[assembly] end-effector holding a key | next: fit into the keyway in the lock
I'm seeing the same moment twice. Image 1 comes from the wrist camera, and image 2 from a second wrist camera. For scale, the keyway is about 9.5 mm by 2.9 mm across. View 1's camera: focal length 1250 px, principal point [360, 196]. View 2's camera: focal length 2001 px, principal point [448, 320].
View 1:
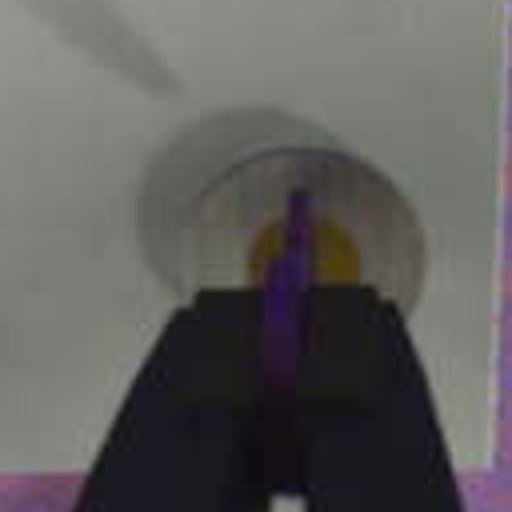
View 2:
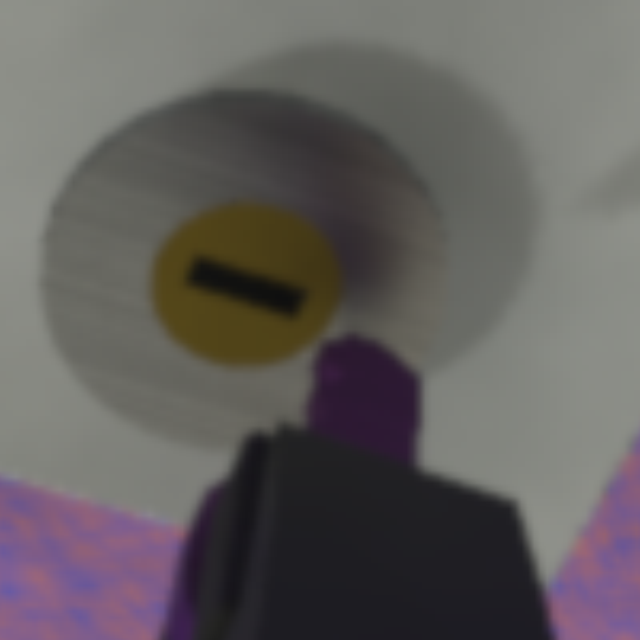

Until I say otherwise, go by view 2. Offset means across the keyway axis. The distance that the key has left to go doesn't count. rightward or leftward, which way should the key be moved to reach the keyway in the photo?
leftward

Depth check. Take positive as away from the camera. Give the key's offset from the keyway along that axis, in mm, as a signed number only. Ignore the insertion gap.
+4

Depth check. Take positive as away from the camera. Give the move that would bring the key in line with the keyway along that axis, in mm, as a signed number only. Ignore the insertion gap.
-4

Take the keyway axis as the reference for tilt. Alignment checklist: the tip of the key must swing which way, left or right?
left

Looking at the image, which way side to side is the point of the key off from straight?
Right
